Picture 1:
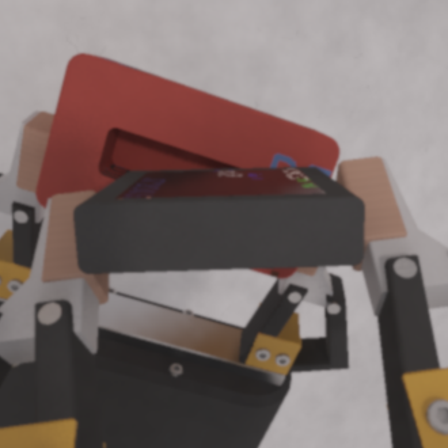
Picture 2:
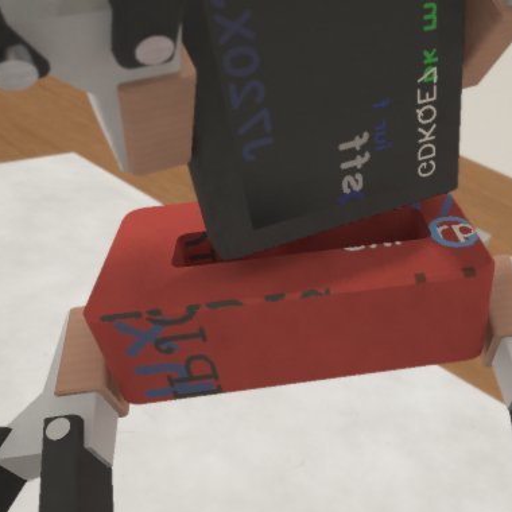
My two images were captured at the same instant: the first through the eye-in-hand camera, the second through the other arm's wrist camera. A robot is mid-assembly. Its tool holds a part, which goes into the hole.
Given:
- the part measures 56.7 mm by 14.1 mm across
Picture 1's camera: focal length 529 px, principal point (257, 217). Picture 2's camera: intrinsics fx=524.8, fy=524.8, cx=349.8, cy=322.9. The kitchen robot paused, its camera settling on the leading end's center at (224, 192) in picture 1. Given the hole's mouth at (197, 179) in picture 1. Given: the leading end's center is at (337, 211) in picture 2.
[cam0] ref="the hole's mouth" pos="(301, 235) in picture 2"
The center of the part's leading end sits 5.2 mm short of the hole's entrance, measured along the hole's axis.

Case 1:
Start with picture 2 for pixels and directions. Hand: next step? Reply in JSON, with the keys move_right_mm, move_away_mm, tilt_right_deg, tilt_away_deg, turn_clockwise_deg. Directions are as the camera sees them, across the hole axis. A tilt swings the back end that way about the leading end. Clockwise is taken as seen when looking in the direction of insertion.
{"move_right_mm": -8.6, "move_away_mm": -0.1, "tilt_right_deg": 1, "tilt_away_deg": -2, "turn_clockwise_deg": 20}
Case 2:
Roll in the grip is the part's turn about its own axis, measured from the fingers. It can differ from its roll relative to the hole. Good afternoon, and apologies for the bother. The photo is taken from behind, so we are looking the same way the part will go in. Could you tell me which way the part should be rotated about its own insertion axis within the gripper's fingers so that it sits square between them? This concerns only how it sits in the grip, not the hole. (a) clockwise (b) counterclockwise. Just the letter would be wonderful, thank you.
b
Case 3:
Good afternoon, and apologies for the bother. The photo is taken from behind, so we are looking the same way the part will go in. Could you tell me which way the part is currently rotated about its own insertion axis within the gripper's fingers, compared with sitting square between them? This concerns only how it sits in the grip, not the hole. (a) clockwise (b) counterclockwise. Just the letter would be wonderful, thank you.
a
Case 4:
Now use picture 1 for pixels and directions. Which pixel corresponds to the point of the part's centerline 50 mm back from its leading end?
(222, 232)
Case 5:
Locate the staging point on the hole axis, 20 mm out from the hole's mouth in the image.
(193, 193)
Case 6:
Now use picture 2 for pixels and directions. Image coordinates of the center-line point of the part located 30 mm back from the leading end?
(321, 64)
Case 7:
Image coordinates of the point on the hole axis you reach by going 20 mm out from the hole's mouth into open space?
(290, 149)
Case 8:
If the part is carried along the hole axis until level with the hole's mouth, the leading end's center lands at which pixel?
(339, 231)
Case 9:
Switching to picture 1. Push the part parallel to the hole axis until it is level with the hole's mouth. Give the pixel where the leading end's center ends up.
(224, 189)
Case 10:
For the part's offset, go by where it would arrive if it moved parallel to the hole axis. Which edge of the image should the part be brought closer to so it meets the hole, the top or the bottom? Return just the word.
top
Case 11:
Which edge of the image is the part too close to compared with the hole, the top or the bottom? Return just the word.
bottom
